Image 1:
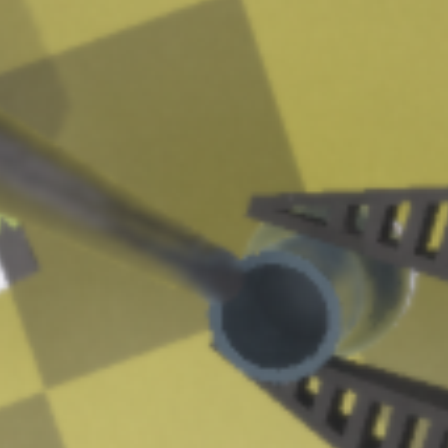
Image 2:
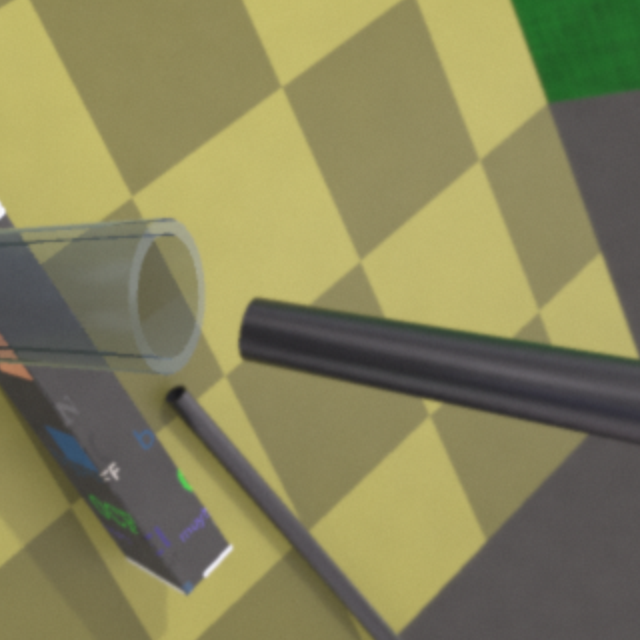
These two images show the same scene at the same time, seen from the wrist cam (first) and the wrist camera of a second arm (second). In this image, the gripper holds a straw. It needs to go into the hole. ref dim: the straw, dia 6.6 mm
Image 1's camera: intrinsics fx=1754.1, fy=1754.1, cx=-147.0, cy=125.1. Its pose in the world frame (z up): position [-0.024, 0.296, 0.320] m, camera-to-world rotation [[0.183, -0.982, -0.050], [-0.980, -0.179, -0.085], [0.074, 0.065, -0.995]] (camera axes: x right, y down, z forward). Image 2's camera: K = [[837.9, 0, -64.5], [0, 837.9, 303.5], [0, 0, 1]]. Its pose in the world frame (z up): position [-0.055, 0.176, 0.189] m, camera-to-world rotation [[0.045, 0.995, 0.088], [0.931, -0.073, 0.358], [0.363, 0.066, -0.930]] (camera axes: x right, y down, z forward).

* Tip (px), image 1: (216, 275)
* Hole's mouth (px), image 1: (274, 316)
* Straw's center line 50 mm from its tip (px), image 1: (115, 223)
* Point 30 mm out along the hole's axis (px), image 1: (234, 347)
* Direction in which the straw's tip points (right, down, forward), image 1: [0.37, 0.17, 0.91]
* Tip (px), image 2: (251, 328)
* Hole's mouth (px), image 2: (169, 296)
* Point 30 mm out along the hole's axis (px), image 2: (543, 296)
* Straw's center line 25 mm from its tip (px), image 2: (556, 386)
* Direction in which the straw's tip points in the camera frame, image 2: [-0.76, -0.17, 0.63]
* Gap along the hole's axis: 5 mm
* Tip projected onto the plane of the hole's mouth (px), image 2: (202, 327)
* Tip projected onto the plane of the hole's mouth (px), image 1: (223, 272)

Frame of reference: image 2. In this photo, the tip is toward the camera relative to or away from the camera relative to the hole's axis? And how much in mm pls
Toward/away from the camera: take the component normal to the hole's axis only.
Away, 7 mm

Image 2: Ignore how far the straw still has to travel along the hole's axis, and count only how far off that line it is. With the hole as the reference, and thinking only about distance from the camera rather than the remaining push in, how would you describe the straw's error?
Further from the camera than the target

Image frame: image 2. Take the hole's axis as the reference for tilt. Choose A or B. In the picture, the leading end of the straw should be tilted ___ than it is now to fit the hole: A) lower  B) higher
A

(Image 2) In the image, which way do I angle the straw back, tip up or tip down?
Tip down

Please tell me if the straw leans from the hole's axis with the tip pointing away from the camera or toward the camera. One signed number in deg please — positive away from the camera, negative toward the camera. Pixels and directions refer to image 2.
-4
